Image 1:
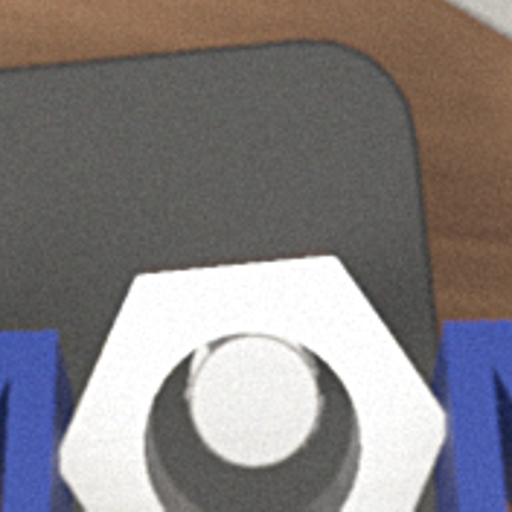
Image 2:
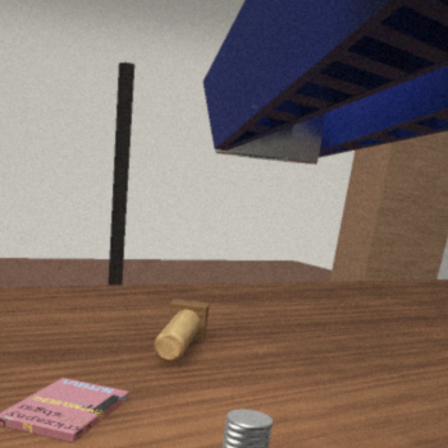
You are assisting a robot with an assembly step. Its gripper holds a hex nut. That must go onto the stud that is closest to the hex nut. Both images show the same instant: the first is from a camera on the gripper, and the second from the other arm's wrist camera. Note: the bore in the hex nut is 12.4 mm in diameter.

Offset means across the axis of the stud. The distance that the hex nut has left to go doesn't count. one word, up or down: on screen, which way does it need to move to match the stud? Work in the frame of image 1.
down
